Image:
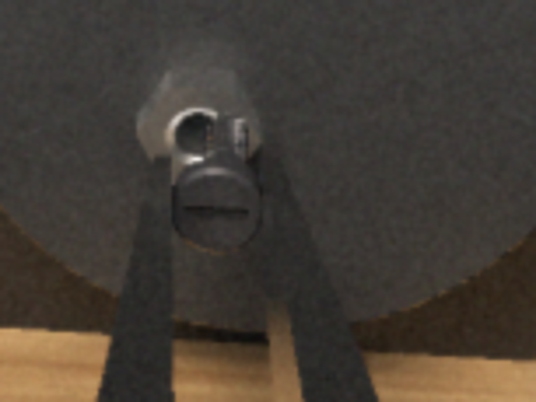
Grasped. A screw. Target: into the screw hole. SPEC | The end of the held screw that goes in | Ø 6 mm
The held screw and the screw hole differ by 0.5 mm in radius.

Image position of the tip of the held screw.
(228, 132)
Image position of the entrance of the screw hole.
(198, 137)
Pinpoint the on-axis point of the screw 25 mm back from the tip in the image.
(216, 209)
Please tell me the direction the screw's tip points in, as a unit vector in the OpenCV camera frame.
[0.08, -0.31, 0.95]
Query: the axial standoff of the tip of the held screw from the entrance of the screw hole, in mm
0 mm
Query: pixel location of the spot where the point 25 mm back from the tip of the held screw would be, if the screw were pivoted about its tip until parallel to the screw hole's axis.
(227, 219)
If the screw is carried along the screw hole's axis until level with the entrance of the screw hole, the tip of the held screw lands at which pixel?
(228, 131)
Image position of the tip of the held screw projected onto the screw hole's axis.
(198, 139)
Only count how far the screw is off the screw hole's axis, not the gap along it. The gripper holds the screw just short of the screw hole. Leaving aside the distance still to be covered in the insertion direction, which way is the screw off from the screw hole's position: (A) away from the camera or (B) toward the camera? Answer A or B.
B
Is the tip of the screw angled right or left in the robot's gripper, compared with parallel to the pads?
Right
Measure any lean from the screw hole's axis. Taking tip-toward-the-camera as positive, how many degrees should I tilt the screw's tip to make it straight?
3 degrees
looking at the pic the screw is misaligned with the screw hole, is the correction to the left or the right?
to the left
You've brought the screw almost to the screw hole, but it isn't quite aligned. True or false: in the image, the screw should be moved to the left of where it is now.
True
